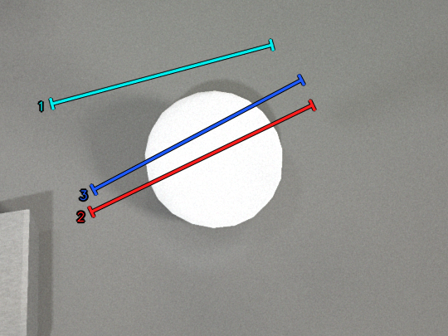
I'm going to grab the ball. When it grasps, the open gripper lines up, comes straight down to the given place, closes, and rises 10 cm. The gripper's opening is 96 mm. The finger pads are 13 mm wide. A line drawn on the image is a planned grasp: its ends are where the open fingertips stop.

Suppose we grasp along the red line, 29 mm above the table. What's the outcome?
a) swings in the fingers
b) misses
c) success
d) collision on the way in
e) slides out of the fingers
c
